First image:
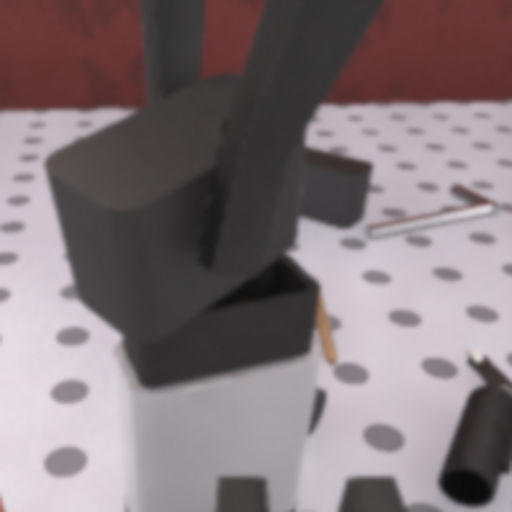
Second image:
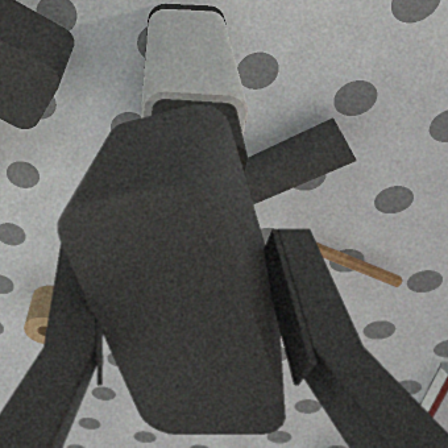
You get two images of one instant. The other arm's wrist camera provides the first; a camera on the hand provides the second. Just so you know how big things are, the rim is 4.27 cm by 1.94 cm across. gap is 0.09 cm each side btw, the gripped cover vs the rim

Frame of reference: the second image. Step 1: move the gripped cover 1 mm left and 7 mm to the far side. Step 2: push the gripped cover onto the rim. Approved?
No. Swing the gripped cover's tail end 8 degrees right and 9 degrees to the far side, pivoting on its leading end. Turn it 23 degrees clockwise, as seen from its tail end. Then make that move, and push it straight on.

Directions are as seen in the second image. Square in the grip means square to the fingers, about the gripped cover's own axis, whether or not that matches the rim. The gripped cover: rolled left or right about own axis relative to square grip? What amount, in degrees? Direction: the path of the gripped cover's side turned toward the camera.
left, 21 degrees
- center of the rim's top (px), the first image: (219, 284)
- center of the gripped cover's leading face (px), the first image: (190, 264)
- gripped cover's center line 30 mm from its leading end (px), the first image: (181, 133)
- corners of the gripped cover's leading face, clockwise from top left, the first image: (66, 293), (228, 195), (307, 238), (143, 353)
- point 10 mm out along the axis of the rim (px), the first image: (221, 243)
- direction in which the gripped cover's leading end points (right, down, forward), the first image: [0.05, 0.66, 0.75]
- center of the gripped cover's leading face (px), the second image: (193, 218)
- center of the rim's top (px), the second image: (188, 223)
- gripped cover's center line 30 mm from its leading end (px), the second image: (174, 326)
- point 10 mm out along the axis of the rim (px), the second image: (189, 256)
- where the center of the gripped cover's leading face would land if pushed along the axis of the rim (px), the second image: (192, 199)
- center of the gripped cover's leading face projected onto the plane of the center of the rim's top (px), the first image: (190, 289)
